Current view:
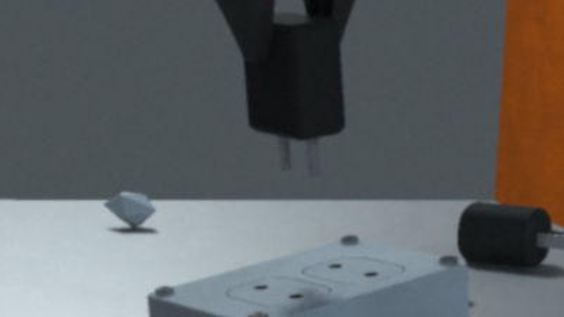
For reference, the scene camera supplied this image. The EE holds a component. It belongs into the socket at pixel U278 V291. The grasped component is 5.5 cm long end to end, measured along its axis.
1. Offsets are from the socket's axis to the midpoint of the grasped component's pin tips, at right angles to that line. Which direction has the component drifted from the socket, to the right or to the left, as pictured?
It has drifted to the right.
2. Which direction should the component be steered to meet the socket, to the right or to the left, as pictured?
It should be steered to the left.
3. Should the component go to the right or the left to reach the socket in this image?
The left
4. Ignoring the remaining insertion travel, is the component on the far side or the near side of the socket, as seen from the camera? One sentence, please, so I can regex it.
It is on the far side.
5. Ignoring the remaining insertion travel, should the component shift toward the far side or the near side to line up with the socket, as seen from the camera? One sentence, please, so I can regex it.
It should shift toward the near side.
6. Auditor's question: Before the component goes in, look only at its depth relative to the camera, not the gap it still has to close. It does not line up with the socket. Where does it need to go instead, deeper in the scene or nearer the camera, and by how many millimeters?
Nearer the camera, 35.1 mm
